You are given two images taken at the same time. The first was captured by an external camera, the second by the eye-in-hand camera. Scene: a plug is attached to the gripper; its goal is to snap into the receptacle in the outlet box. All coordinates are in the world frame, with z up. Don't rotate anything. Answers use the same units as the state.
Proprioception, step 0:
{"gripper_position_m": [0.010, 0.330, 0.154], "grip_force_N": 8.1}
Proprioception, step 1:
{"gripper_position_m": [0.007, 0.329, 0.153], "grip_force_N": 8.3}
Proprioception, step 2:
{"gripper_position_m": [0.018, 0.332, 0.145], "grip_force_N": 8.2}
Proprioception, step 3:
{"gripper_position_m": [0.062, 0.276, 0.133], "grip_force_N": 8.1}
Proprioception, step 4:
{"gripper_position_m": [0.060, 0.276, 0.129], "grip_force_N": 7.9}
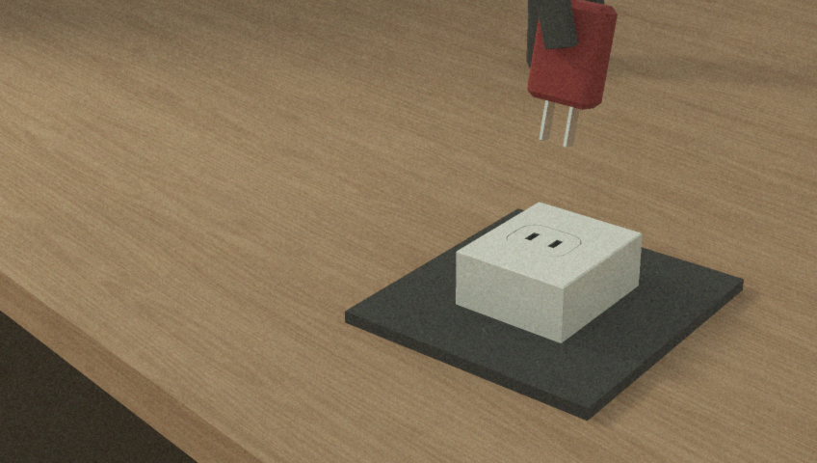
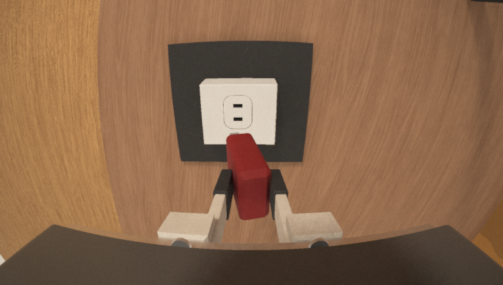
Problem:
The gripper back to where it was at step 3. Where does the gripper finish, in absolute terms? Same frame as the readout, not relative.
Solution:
[0.062, 0.276, 0.133]

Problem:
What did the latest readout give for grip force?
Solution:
7.9 N
